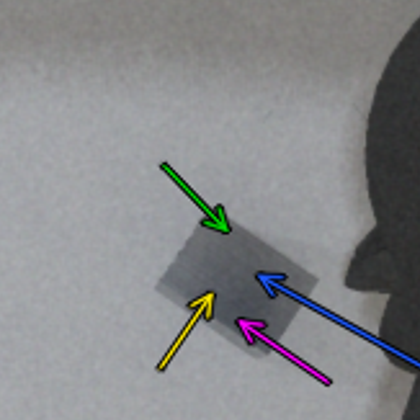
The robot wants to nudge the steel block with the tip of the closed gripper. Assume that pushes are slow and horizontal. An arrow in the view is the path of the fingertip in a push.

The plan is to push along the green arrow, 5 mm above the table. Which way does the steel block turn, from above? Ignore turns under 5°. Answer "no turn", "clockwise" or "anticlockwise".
clockwise
